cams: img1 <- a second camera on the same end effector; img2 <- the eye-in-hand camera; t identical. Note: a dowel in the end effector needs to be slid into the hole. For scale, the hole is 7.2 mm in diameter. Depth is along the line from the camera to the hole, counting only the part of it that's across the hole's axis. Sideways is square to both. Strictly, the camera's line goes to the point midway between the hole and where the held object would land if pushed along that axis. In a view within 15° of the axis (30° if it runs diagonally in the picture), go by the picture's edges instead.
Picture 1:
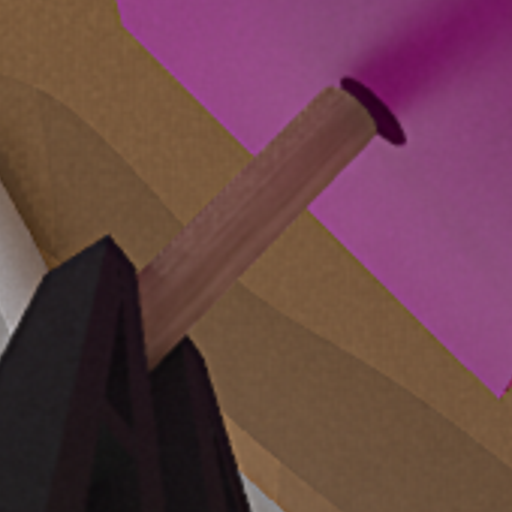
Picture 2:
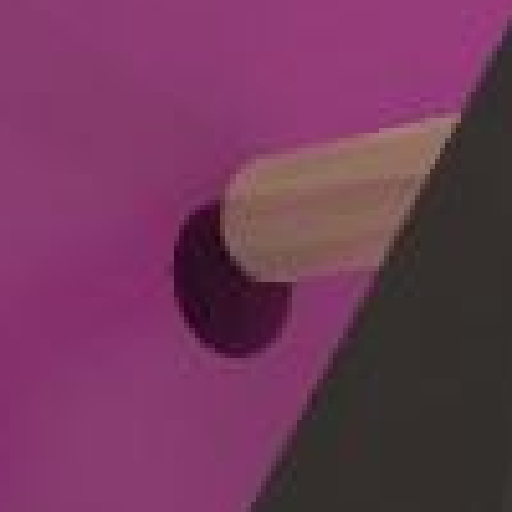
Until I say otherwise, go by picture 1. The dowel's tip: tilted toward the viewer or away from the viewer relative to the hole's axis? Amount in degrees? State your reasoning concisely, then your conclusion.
If it were straight, the dowel would be seen about 73° from end-on
It's seen about 65° from end-on
Its tail end leans 73 - 65 = 8° toward the viewer, so its tip points away from the viewer
Answer: away, 8°
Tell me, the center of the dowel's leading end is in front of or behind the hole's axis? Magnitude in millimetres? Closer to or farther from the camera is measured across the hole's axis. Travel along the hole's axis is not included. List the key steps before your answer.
Picture 1: tip at [348, 112], hole at [373, 111]
Picture 2: tip at [271, 219], hole at [232, 278]
Let g be the gap along the axis, d the offset away from picture 1's camera, and s the offset downward in picture 1
s ≈ -1.2 mm
In picture 1 it looks 1.5 mm out along the axis: 0.95 g + 0.3 d = 1.5
In picture 2 it looks -2.0 mm across the axis (down is positive): -0.84 d - 0.55 s = -2.0
Solving: g = 0.6 mm, d = 3.2 mm
Answer: behind, 3.2 mm
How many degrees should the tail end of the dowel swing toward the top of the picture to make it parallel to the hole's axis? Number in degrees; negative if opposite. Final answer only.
3
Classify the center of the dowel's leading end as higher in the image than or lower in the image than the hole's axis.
higher
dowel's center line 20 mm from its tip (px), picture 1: [182, 282]
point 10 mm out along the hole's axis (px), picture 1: [282, 193]
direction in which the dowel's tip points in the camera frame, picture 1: [0.70, -0.61, 0.39]
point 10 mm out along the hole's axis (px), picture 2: [382, 228]
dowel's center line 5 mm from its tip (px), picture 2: [336, 206]
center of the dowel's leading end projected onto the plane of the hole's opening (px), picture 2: [263, 222]
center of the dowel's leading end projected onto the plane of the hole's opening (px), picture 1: [353, 108]
